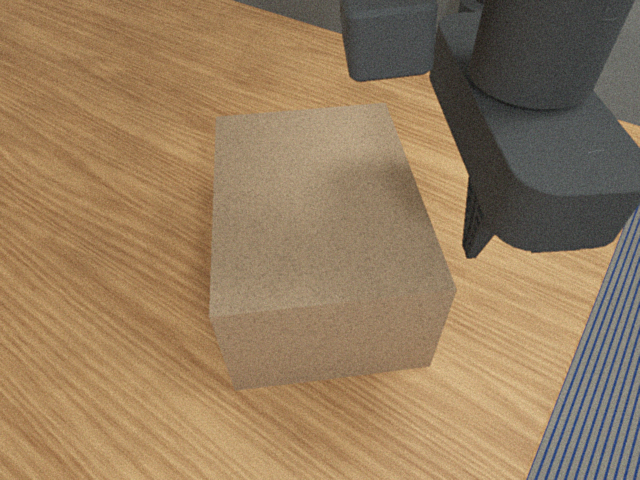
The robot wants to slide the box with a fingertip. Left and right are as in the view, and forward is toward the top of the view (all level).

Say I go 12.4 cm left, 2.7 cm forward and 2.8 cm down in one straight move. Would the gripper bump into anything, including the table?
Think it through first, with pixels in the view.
Path of the gripper's tip: (468, 251) to (250, 248)
Height above the table: 7.4 cm to 4.6 cm
After 1.5 cm, a finger hits the box at (441, 249).
Answer: Yes
